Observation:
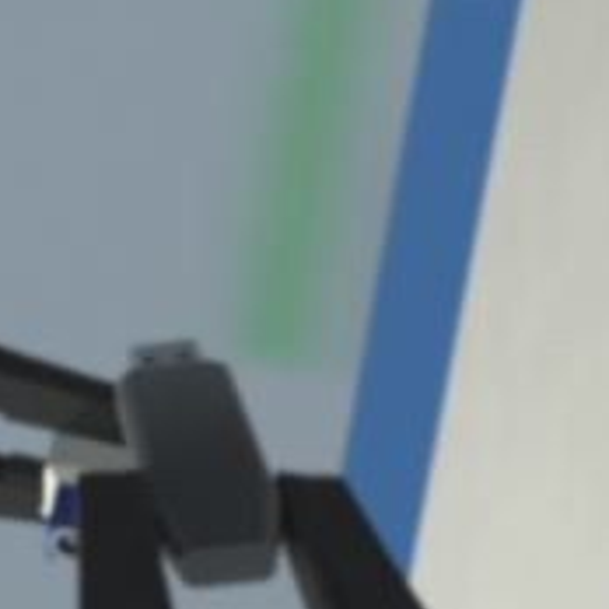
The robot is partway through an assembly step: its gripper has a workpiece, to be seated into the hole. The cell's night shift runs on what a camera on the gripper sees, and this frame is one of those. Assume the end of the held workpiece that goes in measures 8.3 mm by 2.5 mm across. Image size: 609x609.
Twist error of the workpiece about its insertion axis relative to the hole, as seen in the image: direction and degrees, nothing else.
counterclockwise 9°
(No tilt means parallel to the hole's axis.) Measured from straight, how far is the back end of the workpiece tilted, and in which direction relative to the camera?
3°, toward the camera
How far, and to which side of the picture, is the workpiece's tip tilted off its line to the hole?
13° to the left
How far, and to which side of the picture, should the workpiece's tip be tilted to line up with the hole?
13° to the right
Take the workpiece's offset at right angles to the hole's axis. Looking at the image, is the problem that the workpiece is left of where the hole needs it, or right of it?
It's right of it.
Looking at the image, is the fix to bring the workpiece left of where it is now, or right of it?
The fix is to bring it left.
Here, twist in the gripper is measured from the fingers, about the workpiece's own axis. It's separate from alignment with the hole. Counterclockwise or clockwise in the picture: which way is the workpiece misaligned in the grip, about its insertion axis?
counterclockwise
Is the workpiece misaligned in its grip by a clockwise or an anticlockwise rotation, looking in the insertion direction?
Anticlockwise
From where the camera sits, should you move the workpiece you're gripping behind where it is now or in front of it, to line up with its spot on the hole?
Behind
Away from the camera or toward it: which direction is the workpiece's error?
Toward the camera.
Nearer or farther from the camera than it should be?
nearer
